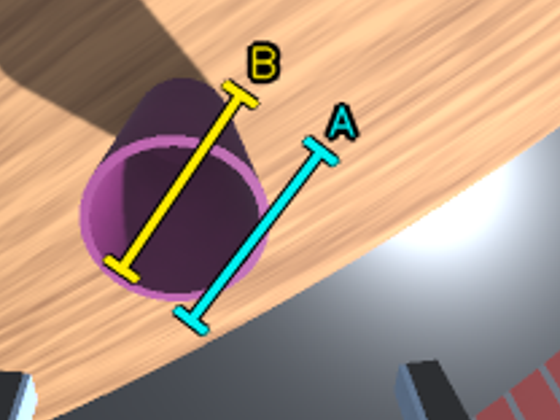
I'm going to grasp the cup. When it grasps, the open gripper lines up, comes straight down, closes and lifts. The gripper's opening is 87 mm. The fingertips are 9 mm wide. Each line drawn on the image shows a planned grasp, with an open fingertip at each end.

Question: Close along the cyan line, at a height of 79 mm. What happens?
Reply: It slips out as the fingers close.
